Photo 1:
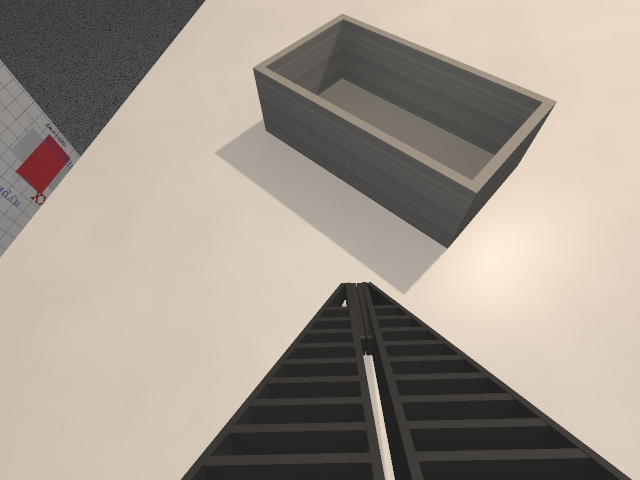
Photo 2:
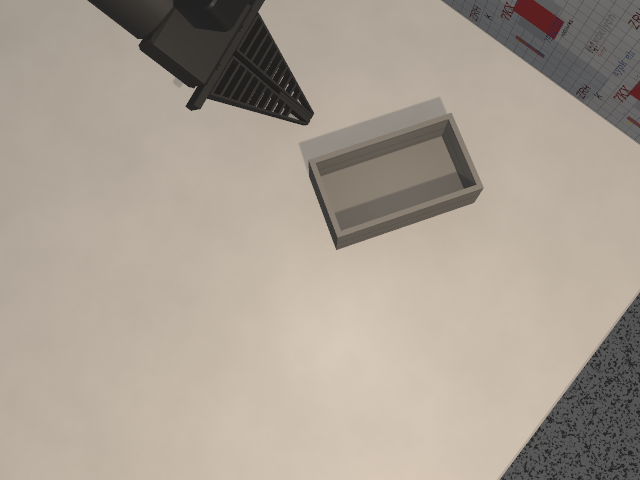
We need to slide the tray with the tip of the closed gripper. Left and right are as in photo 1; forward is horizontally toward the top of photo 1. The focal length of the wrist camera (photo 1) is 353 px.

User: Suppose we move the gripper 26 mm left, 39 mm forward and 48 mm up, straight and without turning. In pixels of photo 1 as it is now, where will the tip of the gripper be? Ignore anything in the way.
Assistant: (277, 117)

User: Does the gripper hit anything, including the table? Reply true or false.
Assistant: false

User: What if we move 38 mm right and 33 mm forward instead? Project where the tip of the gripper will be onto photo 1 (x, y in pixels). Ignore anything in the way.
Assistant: (442, 217)
